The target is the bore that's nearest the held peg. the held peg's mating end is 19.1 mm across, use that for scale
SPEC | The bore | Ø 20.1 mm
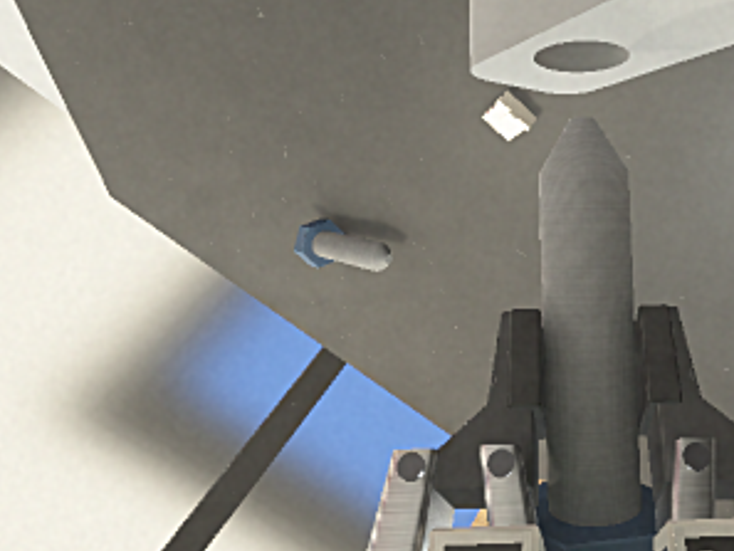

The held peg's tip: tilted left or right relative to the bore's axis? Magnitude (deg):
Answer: 0 degrees
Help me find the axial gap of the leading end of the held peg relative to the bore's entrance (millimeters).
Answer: 12.1
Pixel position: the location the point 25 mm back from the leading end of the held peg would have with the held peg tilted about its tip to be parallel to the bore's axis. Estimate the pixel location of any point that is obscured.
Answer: (584, 236)
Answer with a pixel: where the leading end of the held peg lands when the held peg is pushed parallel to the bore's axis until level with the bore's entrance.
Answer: (580, 64)
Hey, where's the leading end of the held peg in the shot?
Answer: (581, 119)
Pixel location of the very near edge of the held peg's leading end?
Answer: (581, 116)
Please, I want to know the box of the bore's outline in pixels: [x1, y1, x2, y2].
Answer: [533, 40, 629, 72]
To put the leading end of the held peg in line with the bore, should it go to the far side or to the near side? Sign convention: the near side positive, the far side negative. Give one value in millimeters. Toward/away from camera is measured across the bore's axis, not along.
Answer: +4.1
